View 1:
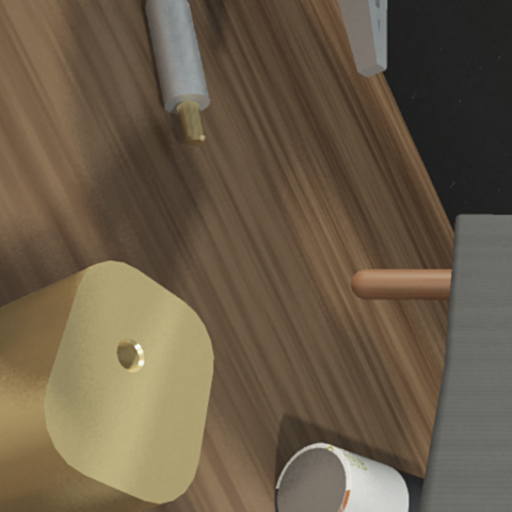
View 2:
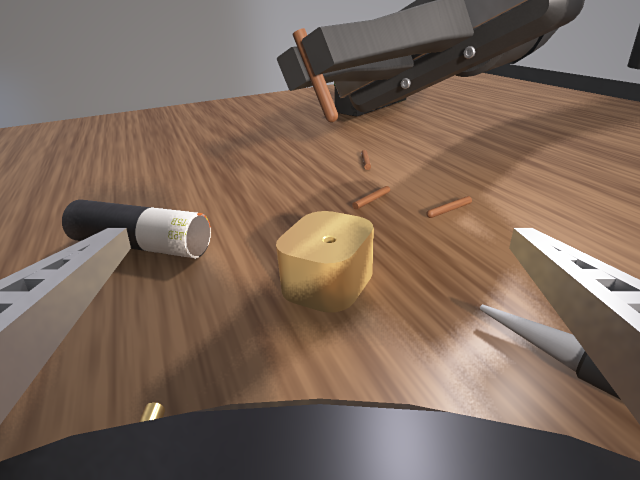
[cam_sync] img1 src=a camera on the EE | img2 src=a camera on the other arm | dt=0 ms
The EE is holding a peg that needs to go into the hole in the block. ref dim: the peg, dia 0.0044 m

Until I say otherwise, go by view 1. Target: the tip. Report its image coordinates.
(351, 284)

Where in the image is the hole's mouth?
(130, 355)

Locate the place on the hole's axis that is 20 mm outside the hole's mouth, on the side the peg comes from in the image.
(228, 315)

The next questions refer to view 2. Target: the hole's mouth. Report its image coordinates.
(329, 239)

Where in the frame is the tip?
(333, 121)

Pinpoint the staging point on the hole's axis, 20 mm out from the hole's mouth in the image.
(327, 191)

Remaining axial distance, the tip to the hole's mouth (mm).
43.9 mm

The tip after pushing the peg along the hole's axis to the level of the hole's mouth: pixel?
(337, 234)

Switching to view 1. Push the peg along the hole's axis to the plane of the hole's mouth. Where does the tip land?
(119, 376)

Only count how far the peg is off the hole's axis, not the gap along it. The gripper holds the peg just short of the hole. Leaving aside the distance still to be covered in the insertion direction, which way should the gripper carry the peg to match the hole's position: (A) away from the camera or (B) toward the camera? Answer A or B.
A

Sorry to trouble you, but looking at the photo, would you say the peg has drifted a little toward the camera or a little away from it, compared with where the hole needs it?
toward

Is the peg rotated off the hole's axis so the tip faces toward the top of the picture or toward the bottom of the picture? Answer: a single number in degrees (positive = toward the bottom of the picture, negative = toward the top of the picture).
-22

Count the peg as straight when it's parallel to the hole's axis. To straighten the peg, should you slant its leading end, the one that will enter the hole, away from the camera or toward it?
away

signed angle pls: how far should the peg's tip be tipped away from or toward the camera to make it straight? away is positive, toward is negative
+15°
